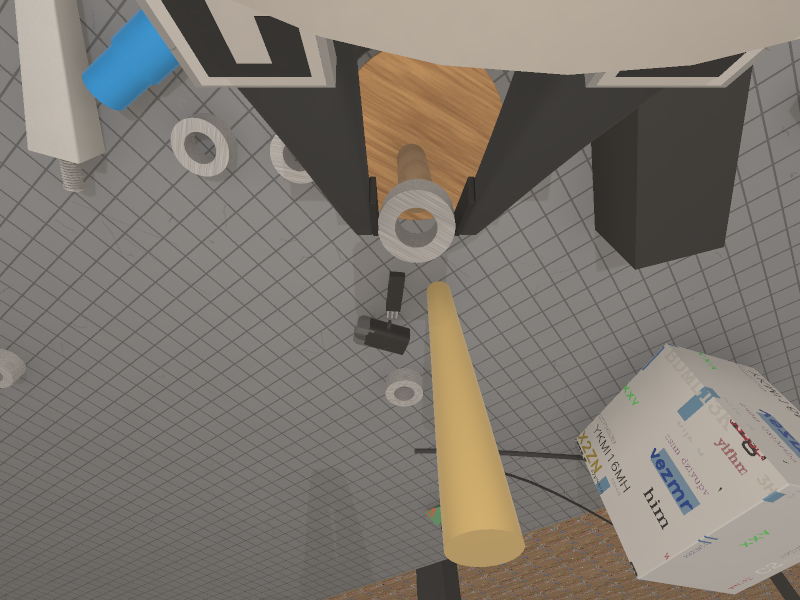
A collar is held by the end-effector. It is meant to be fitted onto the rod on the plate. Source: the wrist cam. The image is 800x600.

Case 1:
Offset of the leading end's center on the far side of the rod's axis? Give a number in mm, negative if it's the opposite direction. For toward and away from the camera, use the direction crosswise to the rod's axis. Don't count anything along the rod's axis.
+6
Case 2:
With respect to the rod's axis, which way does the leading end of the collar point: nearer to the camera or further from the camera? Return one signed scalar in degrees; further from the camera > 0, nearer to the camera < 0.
+2
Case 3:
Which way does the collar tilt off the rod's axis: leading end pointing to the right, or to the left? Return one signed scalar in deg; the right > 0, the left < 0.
+5
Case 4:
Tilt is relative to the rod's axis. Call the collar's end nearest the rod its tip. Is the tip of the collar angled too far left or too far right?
Too far right
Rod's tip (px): [416, 195]
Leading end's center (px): [417, 214]
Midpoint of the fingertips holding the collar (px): [416, 225]
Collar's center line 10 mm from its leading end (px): [416, 226]
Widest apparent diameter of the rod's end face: 37 px
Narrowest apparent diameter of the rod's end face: 35 px
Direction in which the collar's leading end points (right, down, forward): [0.09, -0.55, 0.83]
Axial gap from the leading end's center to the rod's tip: 1 mm
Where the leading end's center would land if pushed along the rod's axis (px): [417, 213]
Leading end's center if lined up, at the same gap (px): [417, 197]
